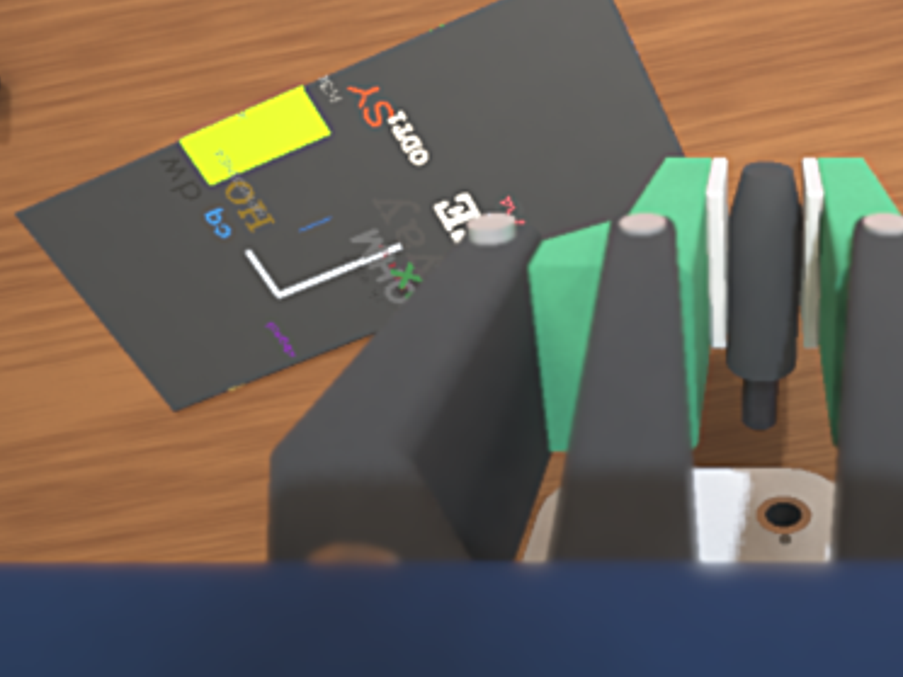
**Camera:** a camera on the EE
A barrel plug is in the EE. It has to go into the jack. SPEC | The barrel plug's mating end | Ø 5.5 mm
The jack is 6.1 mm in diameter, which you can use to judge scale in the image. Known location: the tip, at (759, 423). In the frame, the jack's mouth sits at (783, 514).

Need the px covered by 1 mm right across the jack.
6.2

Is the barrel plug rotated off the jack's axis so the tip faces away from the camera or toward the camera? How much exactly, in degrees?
Away, 2°

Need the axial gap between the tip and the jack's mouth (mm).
17.6 mm

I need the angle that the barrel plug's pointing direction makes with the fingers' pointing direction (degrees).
88°

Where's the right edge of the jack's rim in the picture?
(802, 514)

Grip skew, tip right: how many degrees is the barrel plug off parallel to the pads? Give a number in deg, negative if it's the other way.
-2

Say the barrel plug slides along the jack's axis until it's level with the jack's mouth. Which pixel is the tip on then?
(759, 515)

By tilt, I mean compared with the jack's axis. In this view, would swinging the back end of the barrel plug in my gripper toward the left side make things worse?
No

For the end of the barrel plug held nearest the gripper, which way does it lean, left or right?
right

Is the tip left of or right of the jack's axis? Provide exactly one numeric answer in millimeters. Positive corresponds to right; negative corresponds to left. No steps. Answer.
-3.9
